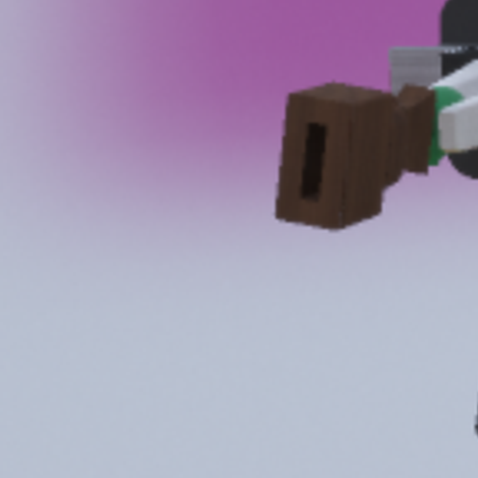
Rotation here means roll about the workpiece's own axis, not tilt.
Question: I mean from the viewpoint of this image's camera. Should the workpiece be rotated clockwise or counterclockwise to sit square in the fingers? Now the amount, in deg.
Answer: 10.5° counterclockwise
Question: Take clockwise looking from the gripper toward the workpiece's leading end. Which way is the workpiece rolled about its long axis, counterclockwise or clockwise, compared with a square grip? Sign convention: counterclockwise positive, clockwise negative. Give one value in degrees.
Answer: +10.5
